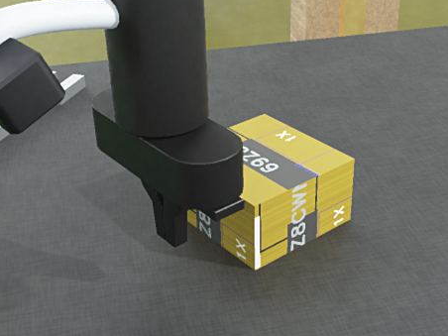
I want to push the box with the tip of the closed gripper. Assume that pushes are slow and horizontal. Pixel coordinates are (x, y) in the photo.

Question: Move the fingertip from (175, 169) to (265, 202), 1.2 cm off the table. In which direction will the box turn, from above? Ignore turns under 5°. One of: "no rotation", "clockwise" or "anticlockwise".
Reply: no rotation
